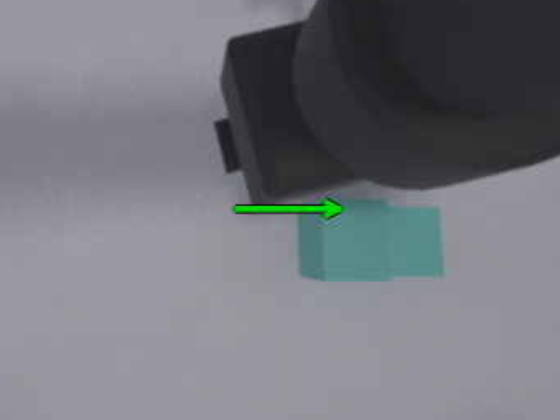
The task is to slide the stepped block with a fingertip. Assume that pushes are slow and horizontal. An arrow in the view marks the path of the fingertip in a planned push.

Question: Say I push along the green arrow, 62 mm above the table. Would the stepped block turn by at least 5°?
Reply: Yes

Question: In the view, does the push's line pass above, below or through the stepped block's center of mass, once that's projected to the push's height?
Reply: Above it

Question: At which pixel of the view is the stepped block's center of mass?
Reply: [352, 241]

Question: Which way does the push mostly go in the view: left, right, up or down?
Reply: right

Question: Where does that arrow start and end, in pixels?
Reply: From [236, 209] to [339, 208]
